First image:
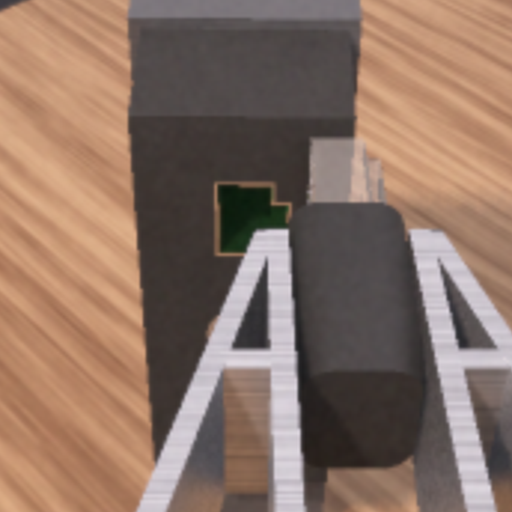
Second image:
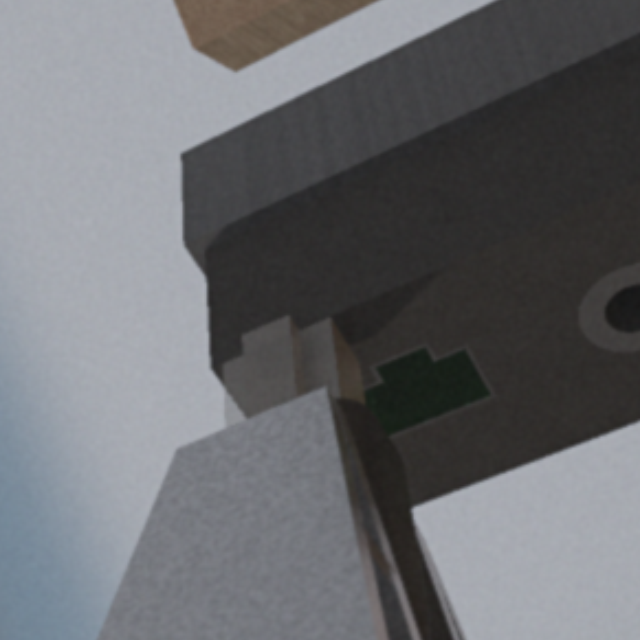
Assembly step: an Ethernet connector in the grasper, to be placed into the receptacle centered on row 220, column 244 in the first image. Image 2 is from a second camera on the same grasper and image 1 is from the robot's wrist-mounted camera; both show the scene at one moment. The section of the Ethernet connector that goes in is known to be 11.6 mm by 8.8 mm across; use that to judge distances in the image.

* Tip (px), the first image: [335, 173]
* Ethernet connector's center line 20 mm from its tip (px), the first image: [345, 284]
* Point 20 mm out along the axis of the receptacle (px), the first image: [241, 329]
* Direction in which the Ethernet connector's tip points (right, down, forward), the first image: [0.00, -0.67, 0.74]
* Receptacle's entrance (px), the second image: [422, 394]
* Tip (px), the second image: [290, 362]
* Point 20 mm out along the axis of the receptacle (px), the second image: [450, 538]
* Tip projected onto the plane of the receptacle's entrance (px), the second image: [290, 353]
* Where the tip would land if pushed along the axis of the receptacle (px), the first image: [335, 167]
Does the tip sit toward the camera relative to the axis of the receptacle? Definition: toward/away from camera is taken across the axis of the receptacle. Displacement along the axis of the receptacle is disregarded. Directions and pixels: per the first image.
Yes
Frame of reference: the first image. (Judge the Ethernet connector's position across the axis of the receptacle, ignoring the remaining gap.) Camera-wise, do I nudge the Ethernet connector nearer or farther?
farther
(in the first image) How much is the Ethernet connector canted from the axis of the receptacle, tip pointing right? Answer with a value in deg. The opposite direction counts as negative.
-1
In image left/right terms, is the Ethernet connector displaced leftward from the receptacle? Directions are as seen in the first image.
No
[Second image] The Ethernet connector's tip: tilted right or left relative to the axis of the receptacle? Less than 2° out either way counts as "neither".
neither
